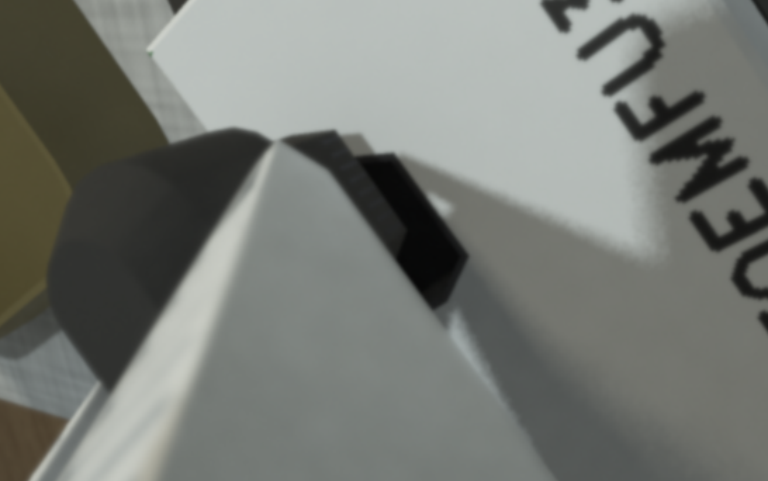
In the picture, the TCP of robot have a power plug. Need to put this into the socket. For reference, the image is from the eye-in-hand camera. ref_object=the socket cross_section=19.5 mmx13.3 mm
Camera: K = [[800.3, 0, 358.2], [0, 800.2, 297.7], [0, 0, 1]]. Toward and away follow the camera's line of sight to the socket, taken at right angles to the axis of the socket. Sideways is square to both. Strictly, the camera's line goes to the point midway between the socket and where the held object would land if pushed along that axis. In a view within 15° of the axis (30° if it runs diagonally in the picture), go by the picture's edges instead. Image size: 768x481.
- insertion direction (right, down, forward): [0.41, -0.41, 0.82]
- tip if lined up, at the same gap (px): x=366, y=253
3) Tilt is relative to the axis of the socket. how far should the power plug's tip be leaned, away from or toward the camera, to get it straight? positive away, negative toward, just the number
+2°
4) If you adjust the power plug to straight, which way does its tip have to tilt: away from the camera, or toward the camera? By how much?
Away from the camera, 2 degrees
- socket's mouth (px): x=385, y=236
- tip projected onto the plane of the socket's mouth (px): x=354, y=195
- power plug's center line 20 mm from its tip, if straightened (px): x=240, y=278
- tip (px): x=334, y=210
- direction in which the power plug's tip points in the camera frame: [0.48, -0.36, 0.80]
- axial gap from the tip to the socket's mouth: 5.6 mm
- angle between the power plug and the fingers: 31 deg
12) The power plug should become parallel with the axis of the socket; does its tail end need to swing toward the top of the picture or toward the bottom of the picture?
down
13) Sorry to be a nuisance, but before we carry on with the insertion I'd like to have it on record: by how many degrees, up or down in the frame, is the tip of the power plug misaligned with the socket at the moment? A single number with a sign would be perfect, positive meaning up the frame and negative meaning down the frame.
-5°
